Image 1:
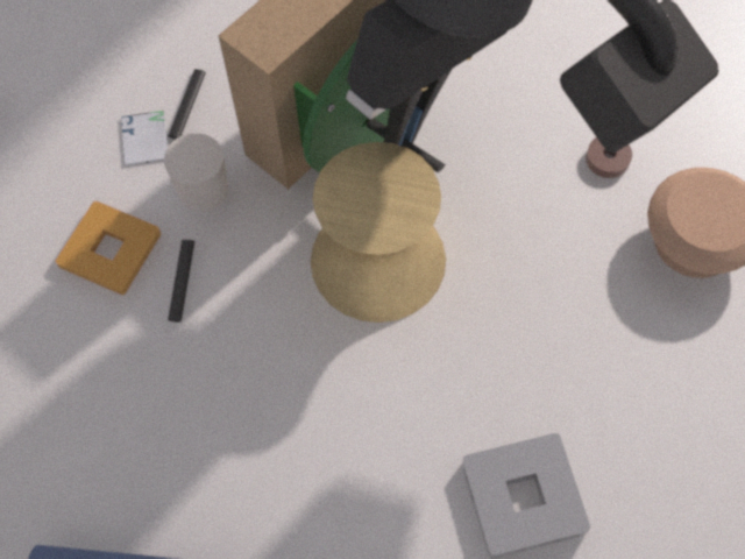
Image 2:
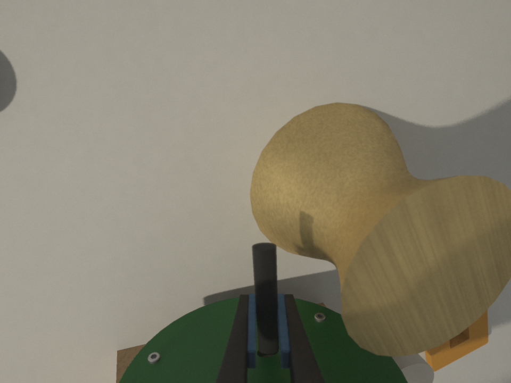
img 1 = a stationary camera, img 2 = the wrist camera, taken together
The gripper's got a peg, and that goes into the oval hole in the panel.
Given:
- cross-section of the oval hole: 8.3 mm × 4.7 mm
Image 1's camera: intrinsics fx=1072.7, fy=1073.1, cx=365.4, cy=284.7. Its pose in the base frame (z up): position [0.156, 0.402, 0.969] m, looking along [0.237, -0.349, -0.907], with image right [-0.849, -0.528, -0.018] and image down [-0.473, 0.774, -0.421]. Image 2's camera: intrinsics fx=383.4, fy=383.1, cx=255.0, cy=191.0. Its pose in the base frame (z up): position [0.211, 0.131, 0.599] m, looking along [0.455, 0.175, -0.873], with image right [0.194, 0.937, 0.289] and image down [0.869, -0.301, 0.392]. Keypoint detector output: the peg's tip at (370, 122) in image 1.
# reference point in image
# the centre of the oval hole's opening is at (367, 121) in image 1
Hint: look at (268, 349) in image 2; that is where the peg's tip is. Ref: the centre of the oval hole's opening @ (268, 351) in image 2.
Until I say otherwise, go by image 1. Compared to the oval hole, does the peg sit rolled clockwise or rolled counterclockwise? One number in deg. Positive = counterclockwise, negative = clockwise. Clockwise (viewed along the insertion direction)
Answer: -17
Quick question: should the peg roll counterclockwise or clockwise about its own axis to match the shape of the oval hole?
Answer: Counterclockwise
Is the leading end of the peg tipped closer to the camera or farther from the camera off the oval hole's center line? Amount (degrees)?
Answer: Farther, 2°
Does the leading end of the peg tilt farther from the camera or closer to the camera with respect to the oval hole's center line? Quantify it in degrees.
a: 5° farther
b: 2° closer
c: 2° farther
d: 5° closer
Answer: c
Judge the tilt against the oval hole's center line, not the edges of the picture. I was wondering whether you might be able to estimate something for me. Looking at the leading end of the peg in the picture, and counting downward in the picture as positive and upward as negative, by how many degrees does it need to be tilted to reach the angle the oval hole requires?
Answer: -4°
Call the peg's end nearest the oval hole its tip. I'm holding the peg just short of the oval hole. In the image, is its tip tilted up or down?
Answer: Down
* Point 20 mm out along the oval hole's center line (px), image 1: (396, 143)
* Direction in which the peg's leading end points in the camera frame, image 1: [-0.77, -0.55, 0.34]
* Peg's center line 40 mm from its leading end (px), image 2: (264, 262)
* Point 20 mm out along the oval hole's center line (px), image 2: (267, 309)
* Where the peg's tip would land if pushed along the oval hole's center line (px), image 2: (268, 353)
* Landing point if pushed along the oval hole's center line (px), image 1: (367, 120)
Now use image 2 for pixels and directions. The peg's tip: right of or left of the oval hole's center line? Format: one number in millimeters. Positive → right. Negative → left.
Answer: 0.3
